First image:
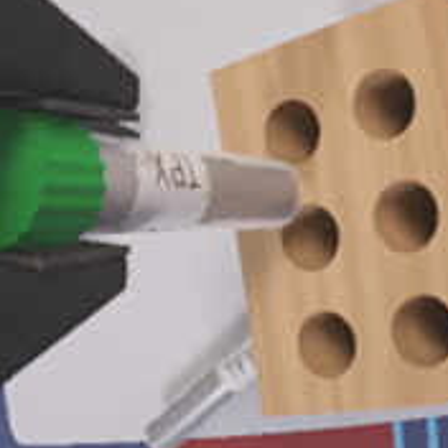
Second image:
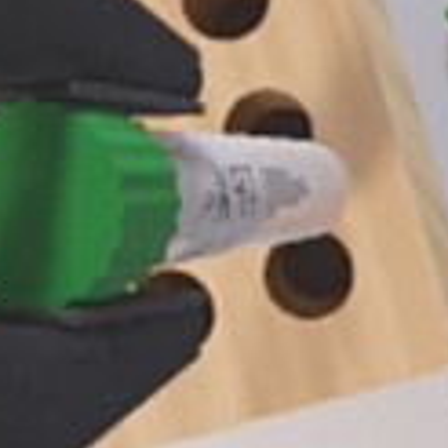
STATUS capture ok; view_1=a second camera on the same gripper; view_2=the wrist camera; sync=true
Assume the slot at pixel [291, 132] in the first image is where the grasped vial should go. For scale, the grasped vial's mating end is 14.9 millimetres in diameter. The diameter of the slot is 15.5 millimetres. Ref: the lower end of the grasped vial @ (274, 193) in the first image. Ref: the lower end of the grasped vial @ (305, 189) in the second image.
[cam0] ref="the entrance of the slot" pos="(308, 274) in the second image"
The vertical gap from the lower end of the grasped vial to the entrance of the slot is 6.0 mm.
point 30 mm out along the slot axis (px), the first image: (210, 122)
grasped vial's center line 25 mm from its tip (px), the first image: (225, 191)
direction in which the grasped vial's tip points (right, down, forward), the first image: [0.58, 0.03, 0.81]
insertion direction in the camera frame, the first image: [0.73, 0.02, 0.68]
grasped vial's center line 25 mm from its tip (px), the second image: (260, 192)
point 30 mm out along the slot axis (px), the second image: (297, 287)
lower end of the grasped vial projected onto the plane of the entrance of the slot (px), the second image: (307, 189)
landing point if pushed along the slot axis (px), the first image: (288, 194)
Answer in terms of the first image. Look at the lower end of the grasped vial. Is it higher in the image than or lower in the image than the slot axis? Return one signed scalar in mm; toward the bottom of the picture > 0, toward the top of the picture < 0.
13.9
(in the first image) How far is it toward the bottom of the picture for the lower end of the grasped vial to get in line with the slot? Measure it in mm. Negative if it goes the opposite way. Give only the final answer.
-13.9
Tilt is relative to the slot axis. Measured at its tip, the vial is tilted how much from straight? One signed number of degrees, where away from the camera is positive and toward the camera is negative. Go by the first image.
+11.5°
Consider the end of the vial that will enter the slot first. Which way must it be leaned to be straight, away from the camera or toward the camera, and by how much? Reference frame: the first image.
Toward the camera, 11.5°
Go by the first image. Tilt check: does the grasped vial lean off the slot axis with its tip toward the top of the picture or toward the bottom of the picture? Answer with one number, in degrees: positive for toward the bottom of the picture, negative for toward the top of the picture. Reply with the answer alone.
1.5
